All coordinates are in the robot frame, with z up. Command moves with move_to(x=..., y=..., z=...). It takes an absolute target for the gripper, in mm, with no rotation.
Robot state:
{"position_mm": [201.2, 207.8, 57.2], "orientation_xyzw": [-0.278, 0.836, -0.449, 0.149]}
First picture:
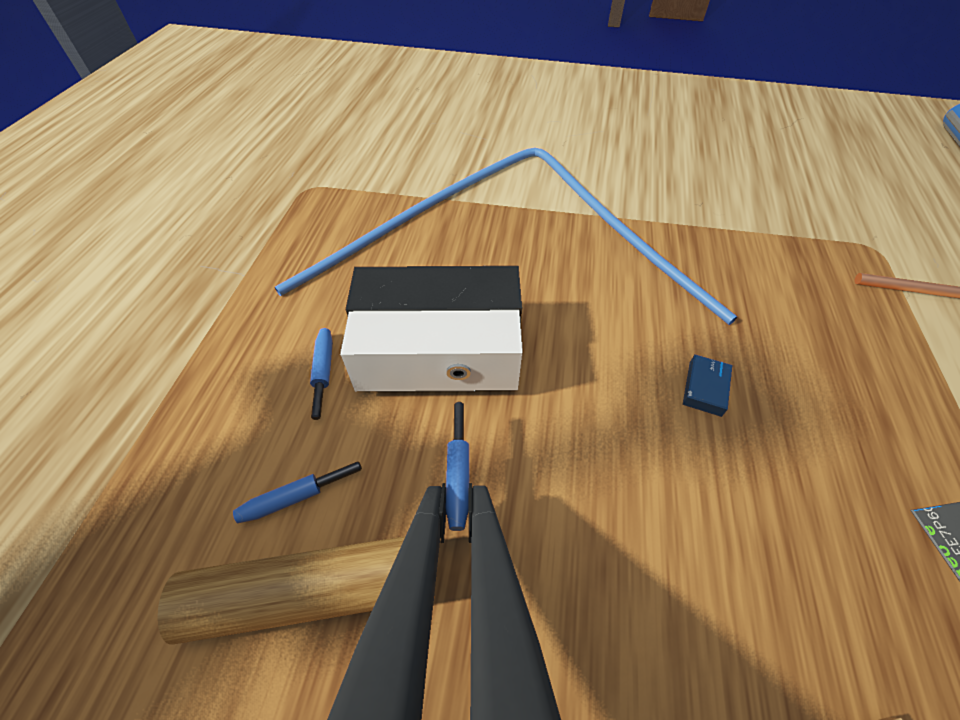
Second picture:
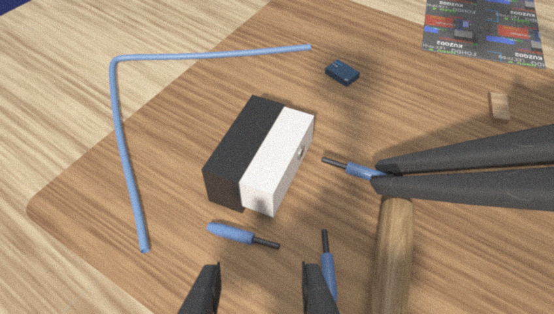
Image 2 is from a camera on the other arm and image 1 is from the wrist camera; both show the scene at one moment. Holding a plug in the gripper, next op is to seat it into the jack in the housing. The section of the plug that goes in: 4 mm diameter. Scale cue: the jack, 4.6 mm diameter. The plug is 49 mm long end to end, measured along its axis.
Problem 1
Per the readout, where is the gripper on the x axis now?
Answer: 201.2
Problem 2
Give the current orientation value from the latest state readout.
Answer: [-0.278, 0.836, -0.449, 0.149]
